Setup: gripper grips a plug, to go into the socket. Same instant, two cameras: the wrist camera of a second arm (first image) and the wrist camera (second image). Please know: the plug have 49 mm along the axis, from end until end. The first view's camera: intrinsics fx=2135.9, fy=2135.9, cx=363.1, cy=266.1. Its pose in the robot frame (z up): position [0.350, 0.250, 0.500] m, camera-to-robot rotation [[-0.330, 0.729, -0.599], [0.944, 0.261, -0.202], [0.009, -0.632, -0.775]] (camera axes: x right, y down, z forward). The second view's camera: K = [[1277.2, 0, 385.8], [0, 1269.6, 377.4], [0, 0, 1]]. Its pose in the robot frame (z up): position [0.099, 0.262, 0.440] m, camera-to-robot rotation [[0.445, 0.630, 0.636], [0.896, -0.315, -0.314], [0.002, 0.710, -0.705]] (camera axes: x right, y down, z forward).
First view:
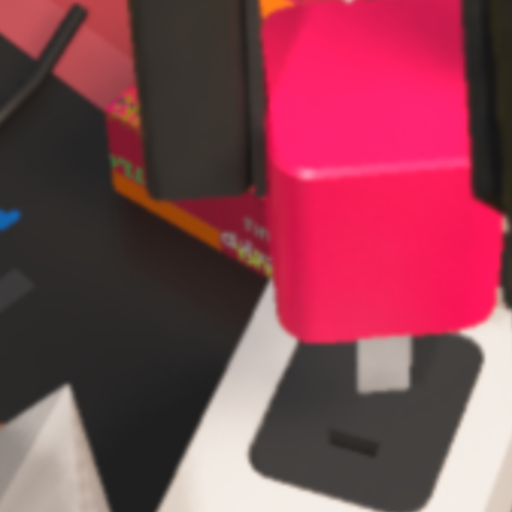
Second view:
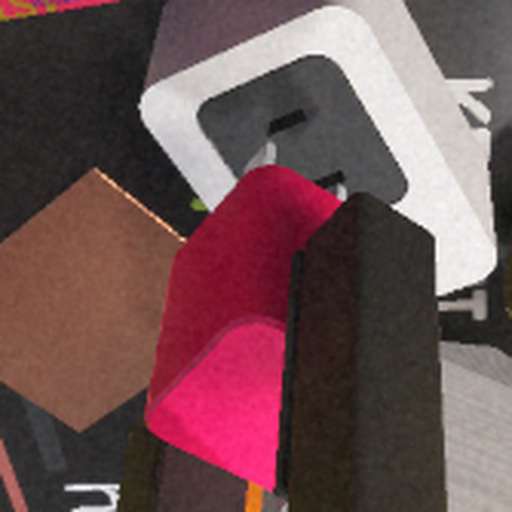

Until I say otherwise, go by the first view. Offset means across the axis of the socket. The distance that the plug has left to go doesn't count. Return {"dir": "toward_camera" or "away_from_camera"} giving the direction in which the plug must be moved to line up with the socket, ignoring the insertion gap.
{"dir": "toward_camera"}
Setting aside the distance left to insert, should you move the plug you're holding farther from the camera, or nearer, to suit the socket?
Nearer
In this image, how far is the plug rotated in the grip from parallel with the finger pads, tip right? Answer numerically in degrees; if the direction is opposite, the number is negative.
0.5
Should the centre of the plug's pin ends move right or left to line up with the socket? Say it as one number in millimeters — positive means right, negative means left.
-1.0
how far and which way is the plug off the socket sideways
1.0 mm right
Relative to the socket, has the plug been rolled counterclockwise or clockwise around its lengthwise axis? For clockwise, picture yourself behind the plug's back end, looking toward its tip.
Counterclockwise
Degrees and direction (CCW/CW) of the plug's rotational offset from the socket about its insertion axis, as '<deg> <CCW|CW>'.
25.5 CCW
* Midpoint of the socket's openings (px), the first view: (368, 404)
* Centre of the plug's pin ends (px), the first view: (377, 346)
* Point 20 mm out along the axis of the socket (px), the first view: (369, 308)
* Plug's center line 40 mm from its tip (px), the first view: (380, 131)
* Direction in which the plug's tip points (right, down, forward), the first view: [0.00, 0.63, 0.78]
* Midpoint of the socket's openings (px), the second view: (304, 153)
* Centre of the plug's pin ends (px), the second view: (295, 177)
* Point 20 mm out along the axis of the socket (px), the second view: (298, 234)
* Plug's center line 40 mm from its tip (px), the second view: (280, 367)
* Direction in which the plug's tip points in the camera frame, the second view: [0.00, -0.72, 0.70]
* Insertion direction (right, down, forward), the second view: [0.00, -0.71, 0.70]
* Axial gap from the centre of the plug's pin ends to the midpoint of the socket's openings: 9.4 mm
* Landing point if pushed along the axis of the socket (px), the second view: (298, 141)
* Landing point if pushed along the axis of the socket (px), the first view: (376, 390)
